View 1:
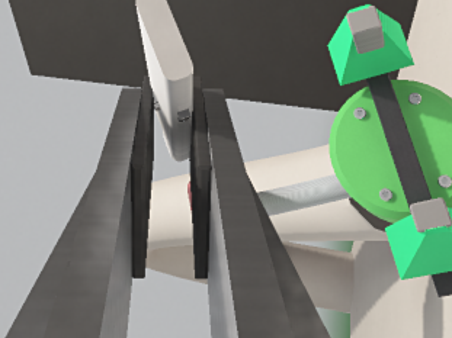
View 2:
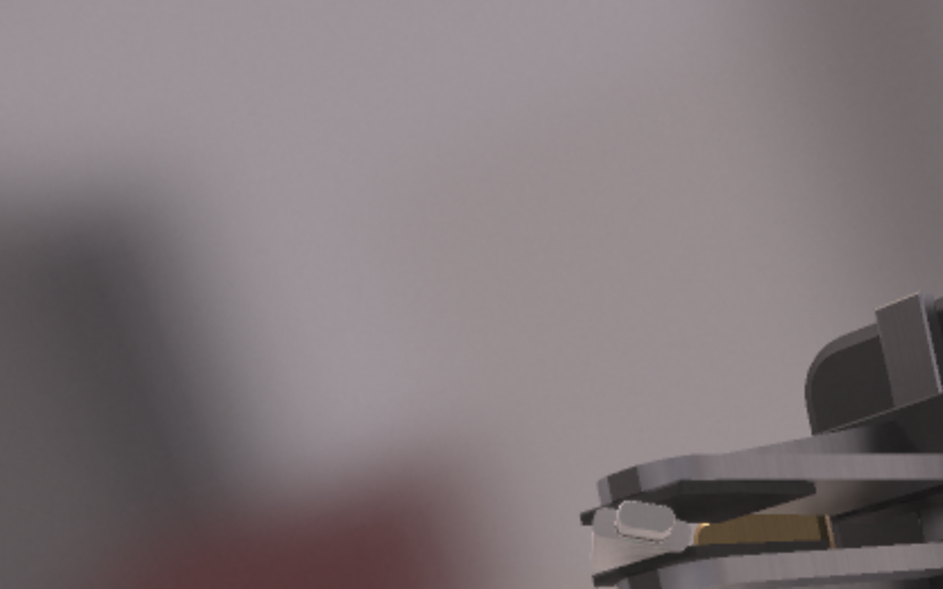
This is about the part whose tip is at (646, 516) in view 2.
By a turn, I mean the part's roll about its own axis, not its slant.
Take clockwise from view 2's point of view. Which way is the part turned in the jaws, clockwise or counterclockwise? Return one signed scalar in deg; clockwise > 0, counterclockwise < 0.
21
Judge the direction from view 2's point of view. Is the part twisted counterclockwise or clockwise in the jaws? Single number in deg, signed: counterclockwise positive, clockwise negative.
-21
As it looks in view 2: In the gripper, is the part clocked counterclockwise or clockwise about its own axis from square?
clockwise
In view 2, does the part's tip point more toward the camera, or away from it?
toward
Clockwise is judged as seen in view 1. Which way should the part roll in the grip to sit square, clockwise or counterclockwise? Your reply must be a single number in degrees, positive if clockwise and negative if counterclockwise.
21
